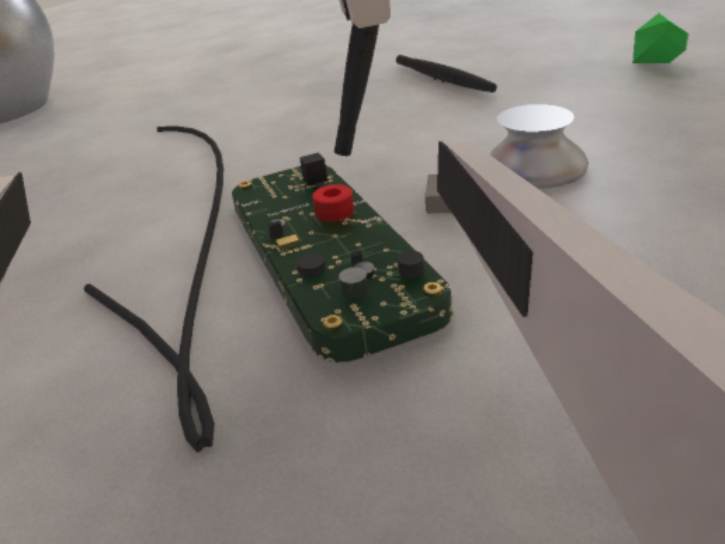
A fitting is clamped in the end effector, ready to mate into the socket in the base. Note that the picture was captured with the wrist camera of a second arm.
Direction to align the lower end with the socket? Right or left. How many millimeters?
Left, 5 mm
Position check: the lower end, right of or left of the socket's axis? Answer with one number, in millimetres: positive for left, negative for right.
-5
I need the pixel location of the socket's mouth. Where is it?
(332, 192)
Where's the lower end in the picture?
(342, 153)
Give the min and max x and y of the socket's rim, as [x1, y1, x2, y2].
[322, 188, 341, 197]
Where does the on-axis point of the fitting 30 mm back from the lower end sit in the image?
(359, 58)
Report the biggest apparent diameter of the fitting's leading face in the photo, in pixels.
18 px
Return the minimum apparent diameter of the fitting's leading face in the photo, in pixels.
6 px
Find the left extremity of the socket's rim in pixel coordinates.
(322, 194)
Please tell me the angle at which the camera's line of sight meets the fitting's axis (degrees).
71°
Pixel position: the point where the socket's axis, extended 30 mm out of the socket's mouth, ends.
(318, 102)
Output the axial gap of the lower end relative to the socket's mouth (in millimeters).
12 mm
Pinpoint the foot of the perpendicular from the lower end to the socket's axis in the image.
(326, 156)
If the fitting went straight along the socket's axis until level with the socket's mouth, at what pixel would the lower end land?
(347, 189)
